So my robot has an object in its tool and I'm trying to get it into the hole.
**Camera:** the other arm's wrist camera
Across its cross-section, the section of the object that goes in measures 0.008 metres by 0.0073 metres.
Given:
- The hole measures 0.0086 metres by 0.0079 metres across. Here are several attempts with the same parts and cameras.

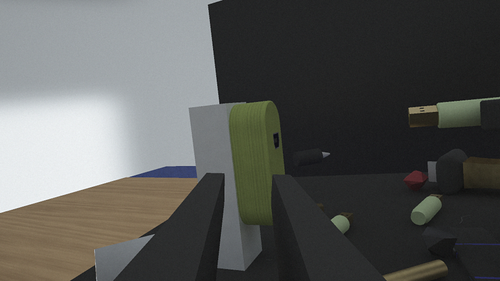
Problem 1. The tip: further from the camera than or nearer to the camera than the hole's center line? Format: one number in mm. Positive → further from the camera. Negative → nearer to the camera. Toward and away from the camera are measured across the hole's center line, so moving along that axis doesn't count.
-2.7

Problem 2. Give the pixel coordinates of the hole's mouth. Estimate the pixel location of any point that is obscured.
(276, 140)

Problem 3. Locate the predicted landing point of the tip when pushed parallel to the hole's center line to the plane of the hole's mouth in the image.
(273, 128)

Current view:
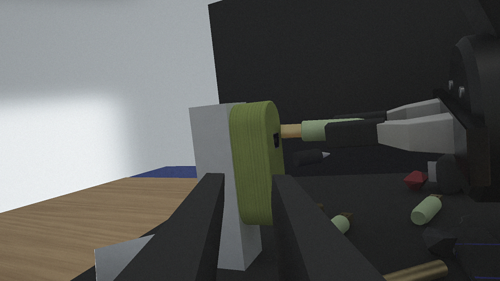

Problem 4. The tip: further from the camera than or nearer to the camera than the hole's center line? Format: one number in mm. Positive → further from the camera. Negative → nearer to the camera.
4.7

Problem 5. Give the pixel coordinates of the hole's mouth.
(276, 140)

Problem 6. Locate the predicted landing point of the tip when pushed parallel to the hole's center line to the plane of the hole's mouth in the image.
(278, 132)

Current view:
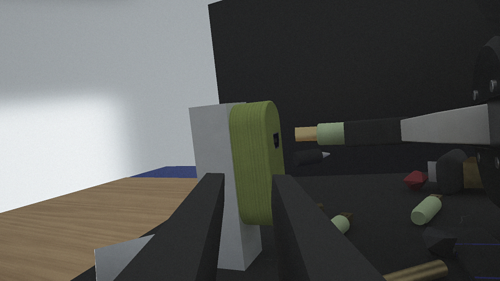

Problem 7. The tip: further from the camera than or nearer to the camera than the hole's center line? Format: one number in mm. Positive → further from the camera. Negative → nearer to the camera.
-0.2

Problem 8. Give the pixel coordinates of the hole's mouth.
(276, 140)

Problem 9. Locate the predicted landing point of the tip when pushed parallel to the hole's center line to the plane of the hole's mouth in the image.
(276, 136)

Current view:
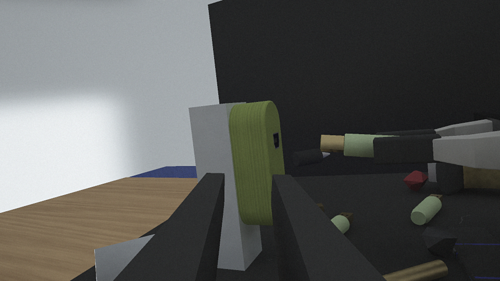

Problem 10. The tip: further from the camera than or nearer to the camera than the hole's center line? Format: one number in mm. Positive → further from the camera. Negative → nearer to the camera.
0.3

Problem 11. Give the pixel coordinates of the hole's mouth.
(276, 140)

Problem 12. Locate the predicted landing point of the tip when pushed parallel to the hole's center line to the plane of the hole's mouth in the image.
(276, 145)

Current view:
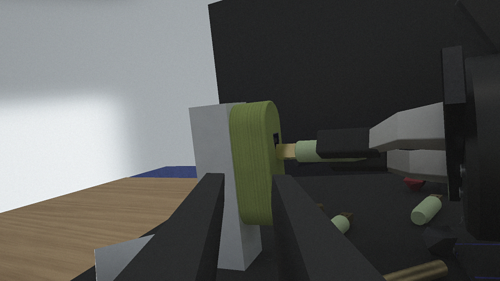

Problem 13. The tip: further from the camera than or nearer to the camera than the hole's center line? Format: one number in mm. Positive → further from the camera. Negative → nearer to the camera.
0.7

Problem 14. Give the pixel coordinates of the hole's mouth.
(276, 140)

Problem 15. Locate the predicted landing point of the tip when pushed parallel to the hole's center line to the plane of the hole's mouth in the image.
(277, 152)

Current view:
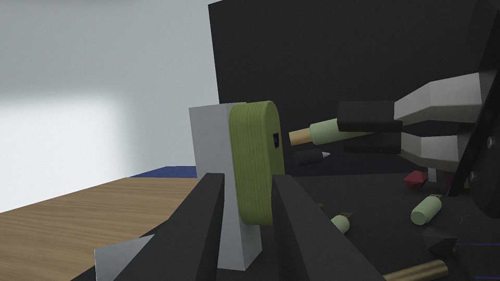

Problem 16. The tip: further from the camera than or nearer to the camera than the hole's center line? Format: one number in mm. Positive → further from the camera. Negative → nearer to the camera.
-0.2

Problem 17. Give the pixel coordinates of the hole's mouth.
(276, 140)

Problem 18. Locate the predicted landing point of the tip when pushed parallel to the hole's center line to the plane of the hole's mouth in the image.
(276, 140)
